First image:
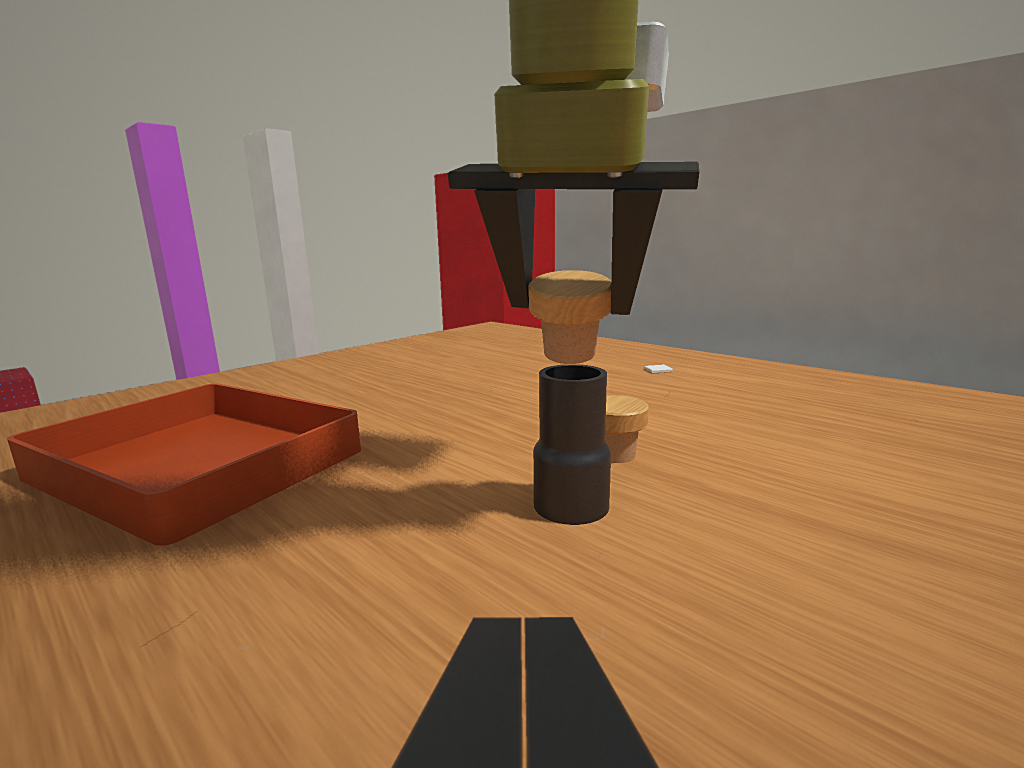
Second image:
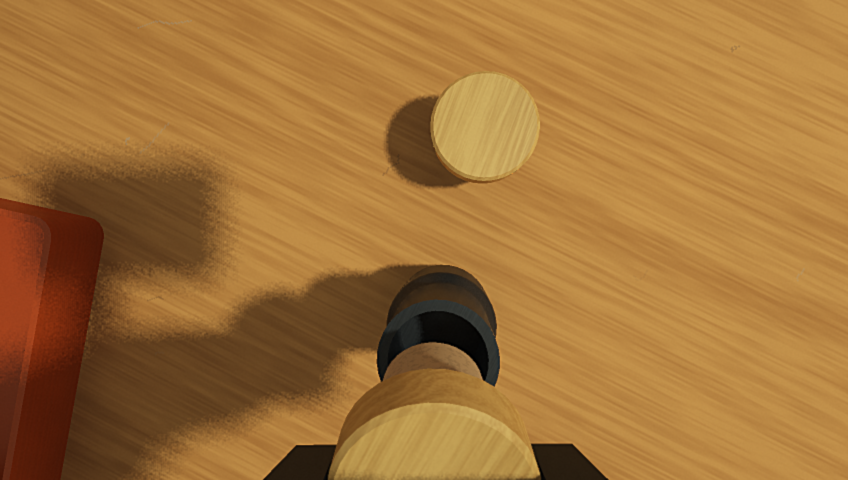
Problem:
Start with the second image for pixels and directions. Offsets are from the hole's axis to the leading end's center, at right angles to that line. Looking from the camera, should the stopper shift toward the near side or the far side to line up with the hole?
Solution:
Near side

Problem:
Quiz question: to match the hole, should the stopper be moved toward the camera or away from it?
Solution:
Toward it

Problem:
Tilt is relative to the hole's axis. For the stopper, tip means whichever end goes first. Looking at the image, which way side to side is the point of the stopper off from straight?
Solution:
Left

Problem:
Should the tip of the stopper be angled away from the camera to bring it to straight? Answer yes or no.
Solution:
yes

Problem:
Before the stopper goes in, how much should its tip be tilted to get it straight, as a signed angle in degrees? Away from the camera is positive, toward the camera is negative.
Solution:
+13°

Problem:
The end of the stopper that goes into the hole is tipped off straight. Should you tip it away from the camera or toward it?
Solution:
away
